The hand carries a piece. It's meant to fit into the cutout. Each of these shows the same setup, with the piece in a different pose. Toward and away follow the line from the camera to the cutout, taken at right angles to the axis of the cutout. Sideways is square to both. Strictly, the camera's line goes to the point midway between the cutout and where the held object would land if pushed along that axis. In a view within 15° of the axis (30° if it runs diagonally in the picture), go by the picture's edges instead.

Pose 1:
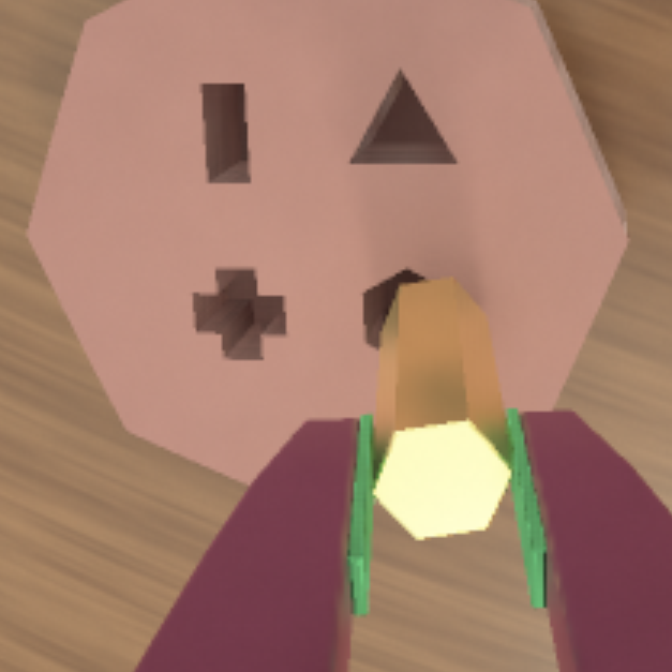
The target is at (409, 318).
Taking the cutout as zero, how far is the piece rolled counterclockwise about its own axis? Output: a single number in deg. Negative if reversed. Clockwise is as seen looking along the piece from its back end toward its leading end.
-23
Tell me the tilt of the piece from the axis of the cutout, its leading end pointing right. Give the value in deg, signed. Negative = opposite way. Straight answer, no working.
-8
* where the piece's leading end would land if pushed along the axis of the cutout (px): (436, 317)

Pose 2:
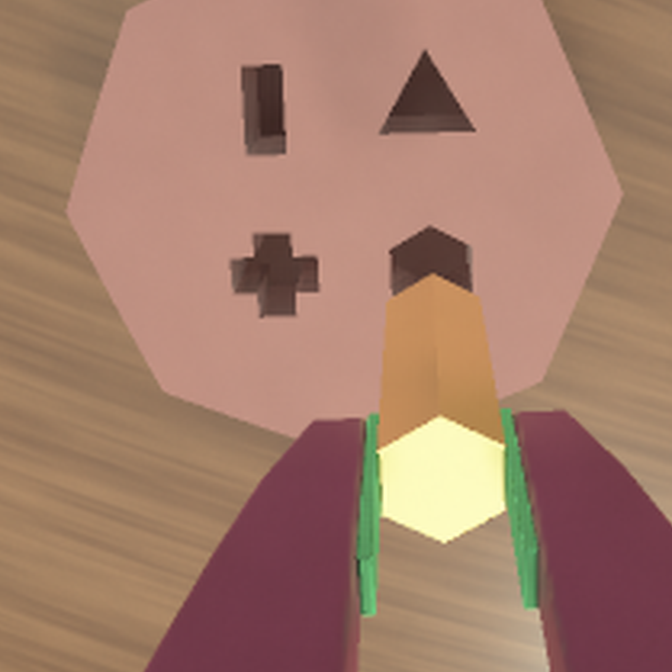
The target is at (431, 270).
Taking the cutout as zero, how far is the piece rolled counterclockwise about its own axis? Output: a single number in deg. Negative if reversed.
0
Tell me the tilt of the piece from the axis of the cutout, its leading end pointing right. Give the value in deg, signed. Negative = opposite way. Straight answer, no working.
0
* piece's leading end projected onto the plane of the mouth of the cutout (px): (431, 270)

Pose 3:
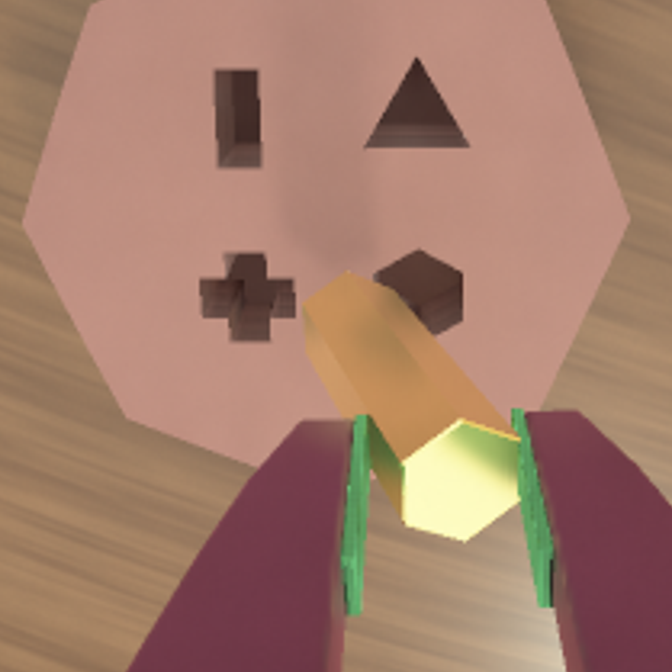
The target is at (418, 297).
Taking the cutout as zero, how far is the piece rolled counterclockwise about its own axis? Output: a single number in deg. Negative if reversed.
2
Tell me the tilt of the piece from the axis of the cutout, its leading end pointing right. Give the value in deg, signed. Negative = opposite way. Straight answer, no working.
-18
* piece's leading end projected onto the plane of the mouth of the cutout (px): (352, 294)

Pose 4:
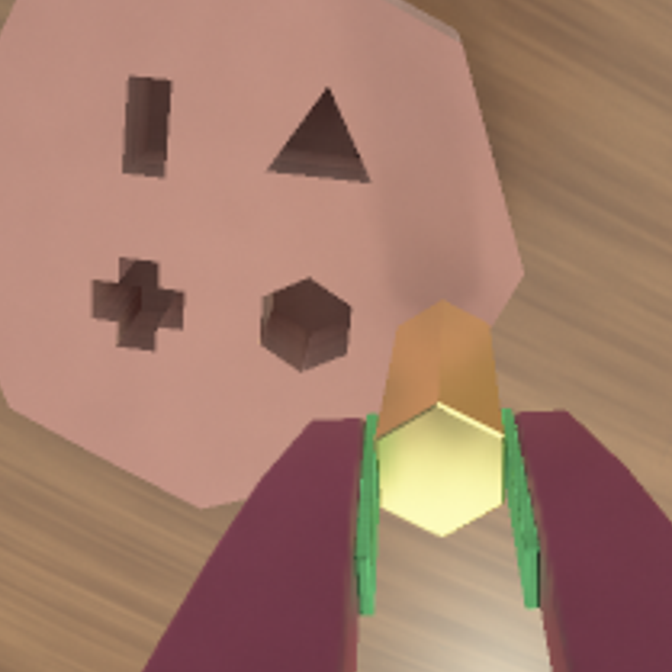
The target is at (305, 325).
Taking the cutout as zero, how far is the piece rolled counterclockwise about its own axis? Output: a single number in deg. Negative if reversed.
9
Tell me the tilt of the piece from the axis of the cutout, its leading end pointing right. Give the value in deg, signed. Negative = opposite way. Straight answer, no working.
3
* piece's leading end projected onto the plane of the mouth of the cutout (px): (443, 331)

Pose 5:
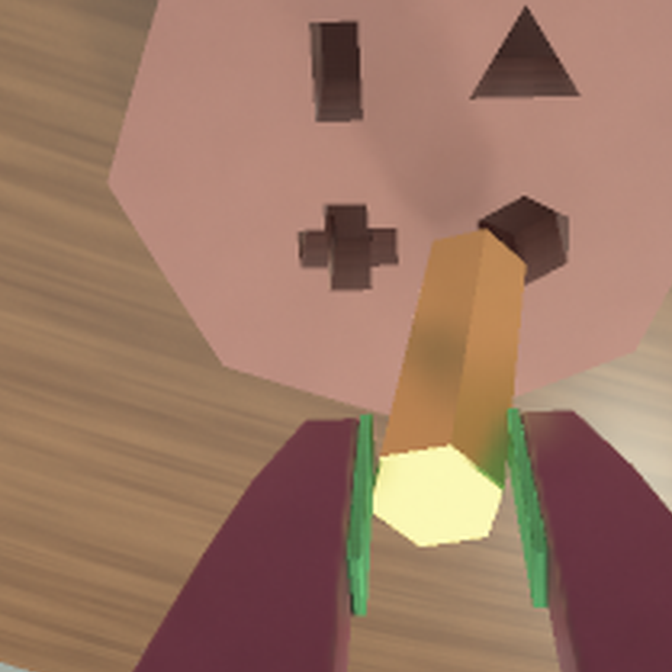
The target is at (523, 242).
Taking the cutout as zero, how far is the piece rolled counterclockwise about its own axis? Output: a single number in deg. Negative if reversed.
-14
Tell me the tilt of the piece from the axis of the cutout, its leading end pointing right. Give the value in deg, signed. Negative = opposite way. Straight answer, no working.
8
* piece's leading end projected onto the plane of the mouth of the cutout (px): (470, 242)

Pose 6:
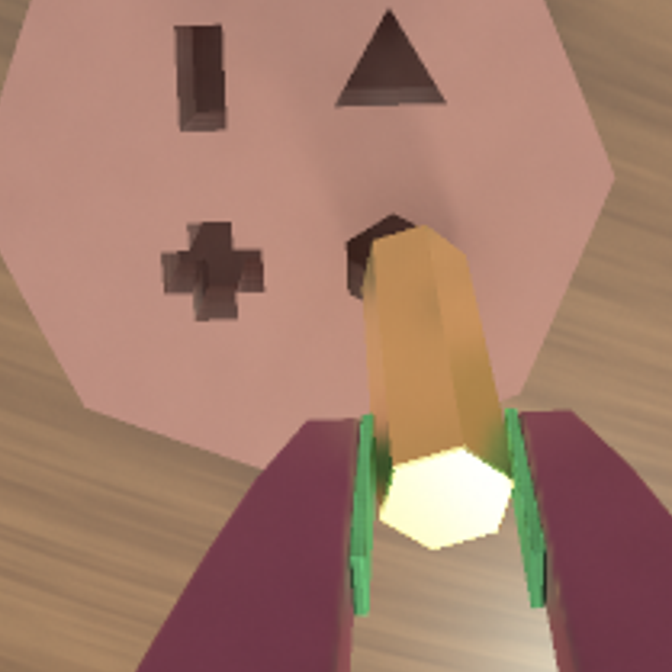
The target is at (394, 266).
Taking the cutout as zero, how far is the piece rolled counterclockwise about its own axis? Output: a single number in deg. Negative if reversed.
-13
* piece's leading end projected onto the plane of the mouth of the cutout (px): (412, 265)

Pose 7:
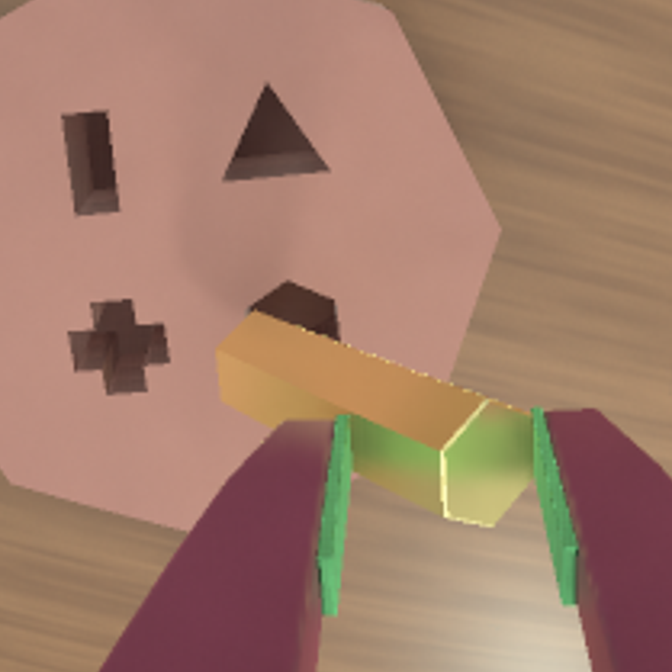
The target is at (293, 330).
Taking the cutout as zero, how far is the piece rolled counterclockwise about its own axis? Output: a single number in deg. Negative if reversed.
-2
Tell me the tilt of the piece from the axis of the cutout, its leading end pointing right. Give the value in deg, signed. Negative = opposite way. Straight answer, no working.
-32
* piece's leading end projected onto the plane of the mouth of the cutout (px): (259, 337)

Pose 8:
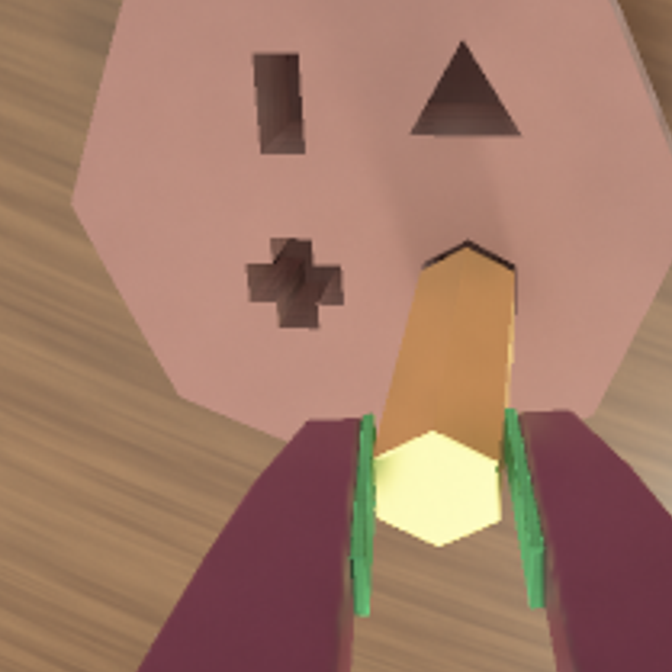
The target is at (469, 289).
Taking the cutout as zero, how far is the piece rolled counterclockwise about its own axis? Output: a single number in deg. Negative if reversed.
0
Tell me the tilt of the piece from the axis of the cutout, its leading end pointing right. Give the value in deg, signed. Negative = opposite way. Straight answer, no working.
-2
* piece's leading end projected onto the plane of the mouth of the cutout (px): (469, 288)
